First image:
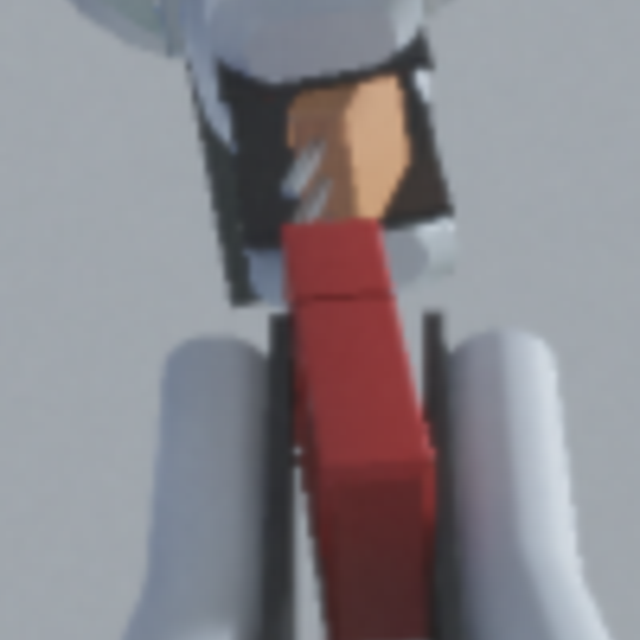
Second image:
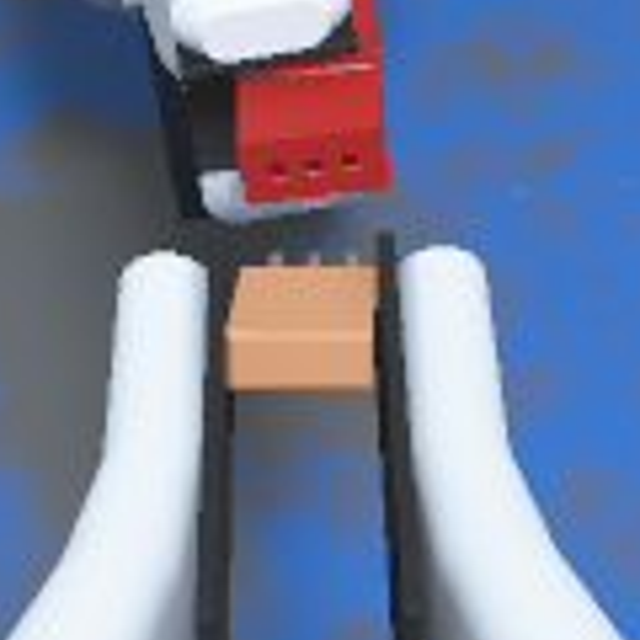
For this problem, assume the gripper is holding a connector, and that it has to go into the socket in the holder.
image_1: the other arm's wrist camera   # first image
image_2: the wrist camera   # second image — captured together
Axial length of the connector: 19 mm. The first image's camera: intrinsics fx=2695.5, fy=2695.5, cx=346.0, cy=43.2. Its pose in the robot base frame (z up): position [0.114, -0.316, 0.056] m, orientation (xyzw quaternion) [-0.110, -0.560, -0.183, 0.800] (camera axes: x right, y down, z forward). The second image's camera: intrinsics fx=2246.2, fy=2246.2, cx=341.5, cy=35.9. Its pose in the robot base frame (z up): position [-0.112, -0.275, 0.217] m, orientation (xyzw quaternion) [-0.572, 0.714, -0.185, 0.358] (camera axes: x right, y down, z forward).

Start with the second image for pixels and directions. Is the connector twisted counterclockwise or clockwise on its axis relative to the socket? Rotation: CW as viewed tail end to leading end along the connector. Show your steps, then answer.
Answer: Across its leading end, its midline runs from [271, 257] to [358, 258]
Matched to the socket, that would run from [271, 262] to [358, 253]
So it's rolled about 6° clockwise
Answer: Clockwise
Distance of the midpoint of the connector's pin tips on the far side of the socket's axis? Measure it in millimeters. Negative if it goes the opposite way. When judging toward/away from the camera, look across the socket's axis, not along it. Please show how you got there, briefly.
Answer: The second image: leading end at [315, 257], socket at [313, 166]
The first image: leading end at [295, 233], socket at [332, 305]
Let g be the gap along the axis, d the offset away from the second image's camera, and s the offset to the right in the second image
s ≈ -0.1 mm
In the second image it looks 6.1 mm out along the axis: 0.57 g + 0.82 d = 6.1
In the first image it looks -1.3 mm across the axis (right is positive): -1.0 d + 0.03 s = -1.3
Solving: g = 8.8 mm, d = 1.3 mm
Answer: 1.3
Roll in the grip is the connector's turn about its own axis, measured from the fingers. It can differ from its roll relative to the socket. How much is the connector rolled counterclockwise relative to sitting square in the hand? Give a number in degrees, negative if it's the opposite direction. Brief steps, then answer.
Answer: Across its leading end, its midline runs from [271, 257] to [358, 258]
Square in the fingers, that would run from [271, 258] to [358, 257]
So it's rolled about 1° clockwise
Answer: -1
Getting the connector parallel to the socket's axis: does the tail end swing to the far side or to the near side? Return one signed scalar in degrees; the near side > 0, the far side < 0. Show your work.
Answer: If it were straight, the connector would be seen about 37° from end-on
It's seen about 19° from end-on
Its tail end leans 37 - 19 = 18° to the near side, so its leading end points to the far side
Answer: -18
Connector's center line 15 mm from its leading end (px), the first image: [357, 125]
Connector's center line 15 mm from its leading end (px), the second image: [303, 336]
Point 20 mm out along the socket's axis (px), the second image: [319, 350]
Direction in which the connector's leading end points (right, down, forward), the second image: [0.04, -0.22, 0.98]
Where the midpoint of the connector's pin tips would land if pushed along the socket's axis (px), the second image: [312, 181]
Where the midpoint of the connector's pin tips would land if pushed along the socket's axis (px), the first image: [308, 310]
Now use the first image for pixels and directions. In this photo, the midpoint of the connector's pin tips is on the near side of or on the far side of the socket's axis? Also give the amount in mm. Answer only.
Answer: Far side, 0.1 mm
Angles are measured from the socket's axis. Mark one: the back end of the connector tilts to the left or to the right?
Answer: right
